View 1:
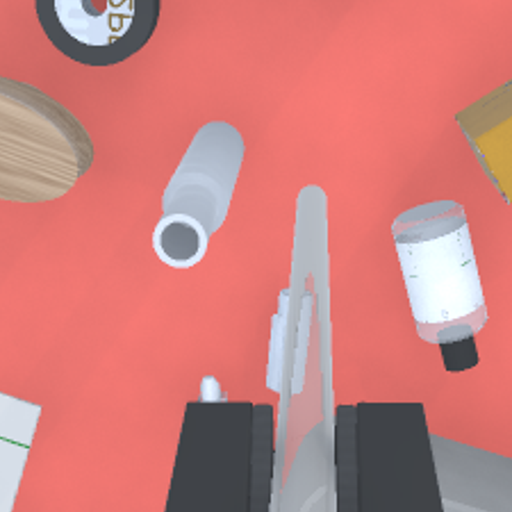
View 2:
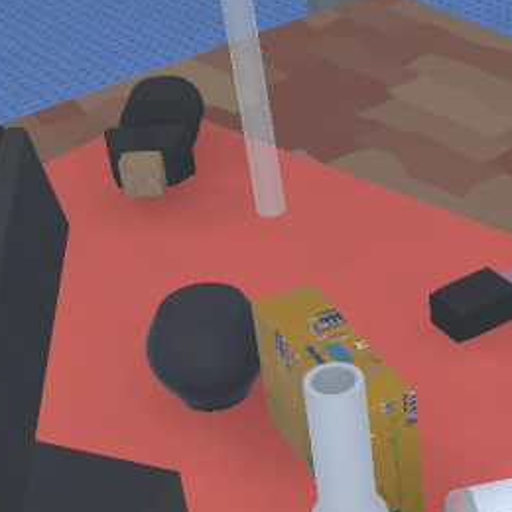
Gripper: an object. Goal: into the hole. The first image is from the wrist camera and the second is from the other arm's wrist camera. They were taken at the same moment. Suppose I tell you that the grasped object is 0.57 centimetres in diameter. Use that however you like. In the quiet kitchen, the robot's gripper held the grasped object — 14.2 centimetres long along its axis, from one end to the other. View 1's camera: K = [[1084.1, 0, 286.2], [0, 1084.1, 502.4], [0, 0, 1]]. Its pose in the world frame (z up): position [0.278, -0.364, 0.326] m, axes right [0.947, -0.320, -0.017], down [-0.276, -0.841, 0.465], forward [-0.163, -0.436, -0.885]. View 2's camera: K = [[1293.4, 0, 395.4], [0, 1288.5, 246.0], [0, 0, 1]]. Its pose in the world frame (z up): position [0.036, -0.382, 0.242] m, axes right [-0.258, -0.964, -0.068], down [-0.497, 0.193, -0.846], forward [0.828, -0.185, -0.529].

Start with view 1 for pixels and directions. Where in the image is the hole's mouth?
(179, 241)
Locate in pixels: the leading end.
(311, 199)
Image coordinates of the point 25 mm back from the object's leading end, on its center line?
(311, 227)
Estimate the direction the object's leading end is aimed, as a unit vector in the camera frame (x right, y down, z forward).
[0.03, -0.45, 0.89]
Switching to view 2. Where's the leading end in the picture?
(271, 209)
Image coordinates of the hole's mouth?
(333, 380)
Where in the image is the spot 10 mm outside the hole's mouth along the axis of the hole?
(328, 338)
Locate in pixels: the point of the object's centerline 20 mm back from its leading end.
(257, 122)
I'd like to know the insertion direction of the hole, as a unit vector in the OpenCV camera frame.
[0.07, 0.85, 0.53]
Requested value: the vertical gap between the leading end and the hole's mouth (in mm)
22 mm
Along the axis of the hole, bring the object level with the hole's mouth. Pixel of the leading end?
(283, 297)
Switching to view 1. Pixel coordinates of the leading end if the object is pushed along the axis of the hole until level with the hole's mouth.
(311, 177)
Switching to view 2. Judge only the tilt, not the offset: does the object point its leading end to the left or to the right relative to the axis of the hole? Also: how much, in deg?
Right, 1 degree
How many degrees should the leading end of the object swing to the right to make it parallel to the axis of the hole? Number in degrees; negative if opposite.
-1
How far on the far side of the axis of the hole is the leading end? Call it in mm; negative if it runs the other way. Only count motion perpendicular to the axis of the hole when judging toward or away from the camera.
31
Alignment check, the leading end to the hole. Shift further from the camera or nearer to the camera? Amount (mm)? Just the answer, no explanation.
Nearer, 31 mm
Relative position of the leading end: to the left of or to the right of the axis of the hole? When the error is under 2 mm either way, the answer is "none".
Left
